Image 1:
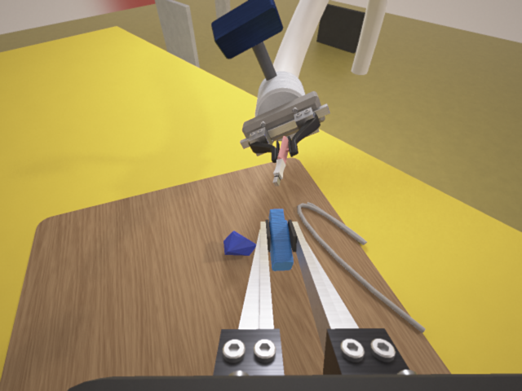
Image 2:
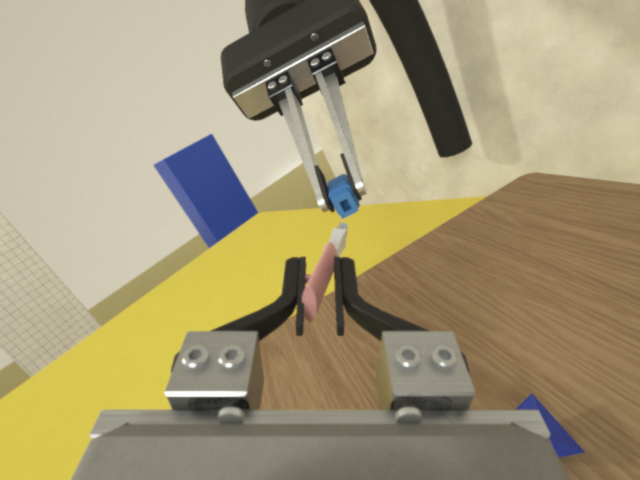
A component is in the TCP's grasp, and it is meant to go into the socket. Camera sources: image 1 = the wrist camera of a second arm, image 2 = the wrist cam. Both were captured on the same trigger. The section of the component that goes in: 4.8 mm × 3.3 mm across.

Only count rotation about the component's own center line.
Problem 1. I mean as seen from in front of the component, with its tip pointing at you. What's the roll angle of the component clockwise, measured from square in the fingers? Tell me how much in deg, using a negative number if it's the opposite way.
1
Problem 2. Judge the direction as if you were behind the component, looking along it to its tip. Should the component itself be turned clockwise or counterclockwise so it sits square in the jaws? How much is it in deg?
1° clockwise
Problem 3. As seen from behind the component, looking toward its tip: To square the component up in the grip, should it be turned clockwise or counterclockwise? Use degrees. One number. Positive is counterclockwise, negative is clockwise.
-1
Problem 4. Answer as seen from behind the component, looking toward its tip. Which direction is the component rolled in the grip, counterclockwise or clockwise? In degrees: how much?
1° counterclockwise
